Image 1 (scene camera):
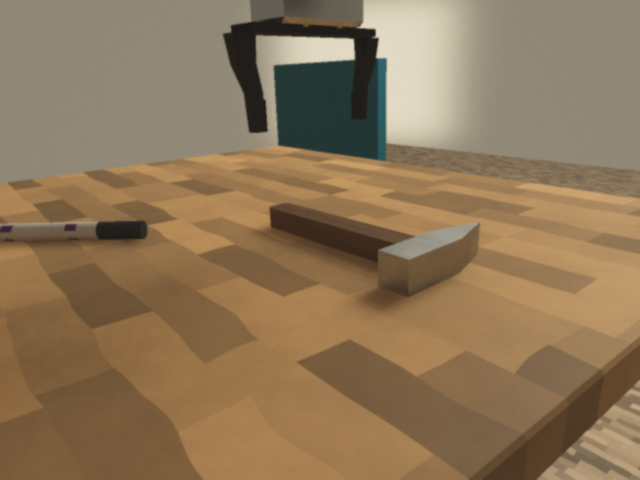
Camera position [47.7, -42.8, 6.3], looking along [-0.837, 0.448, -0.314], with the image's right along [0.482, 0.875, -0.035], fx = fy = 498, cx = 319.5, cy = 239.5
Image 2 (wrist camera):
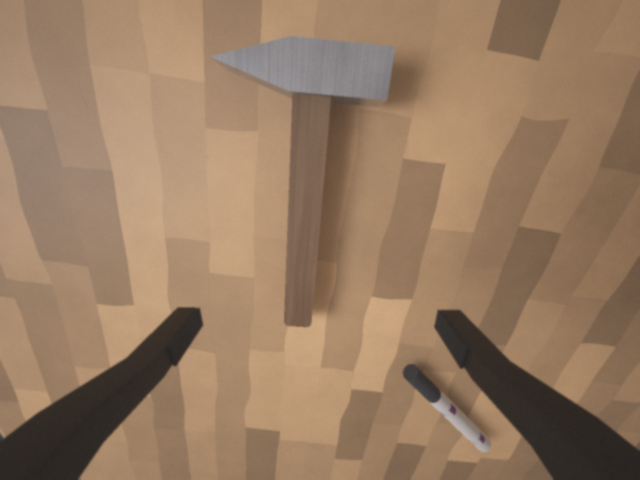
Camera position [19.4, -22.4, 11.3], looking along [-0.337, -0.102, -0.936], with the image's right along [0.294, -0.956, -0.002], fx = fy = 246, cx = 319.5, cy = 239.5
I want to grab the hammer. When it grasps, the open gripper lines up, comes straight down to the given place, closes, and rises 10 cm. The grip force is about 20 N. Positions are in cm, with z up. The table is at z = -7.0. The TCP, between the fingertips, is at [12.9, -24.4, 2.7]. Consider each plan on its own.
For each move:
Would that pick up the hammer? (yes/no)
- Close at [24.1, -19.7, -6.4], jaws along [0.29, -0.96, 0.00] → no
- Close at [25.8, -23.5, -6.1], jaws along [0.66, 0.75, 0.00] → no
